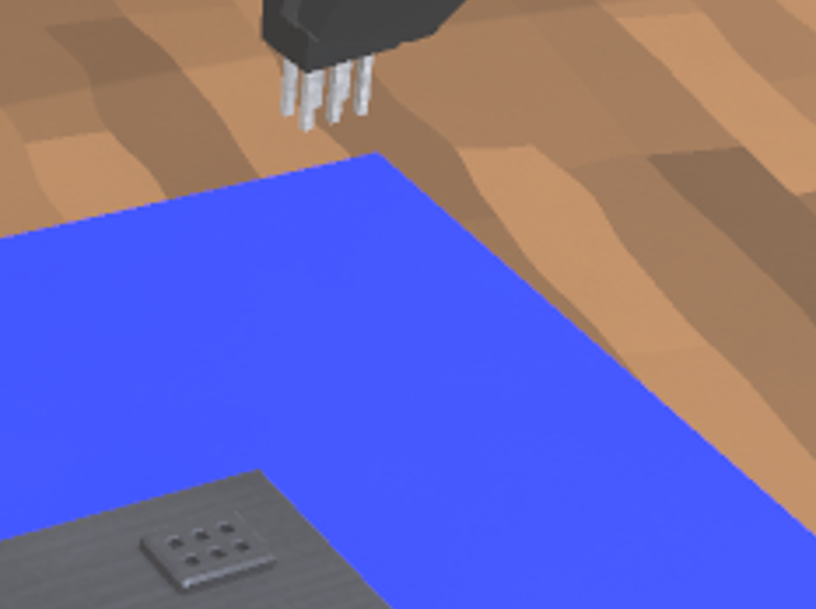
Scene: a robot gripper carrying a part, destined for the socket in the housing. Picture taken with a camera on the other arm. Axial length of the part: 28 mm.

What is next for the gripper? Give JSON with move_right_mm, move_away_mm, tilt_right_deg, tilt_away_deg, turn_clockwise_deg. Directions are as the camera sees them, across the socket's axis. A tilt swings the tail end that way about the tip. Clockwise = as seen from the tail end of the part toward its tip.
{"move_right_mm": -2.5, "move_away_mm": -2.1, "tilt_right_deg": 5, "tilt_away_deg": 0, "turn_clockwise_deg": 0}
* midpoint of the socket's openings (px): (209, 543)
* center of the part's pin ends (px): (323, 112)
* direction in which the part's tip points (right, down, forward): [0.00, 0.80, 0.60]
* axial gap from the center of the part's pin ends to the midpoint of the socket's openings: 42.2 mm
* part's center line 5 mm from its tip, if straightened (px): (334, 56)
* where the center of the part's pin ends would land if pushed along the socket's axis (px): (240, 533)
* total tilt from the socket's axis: 5 degrees
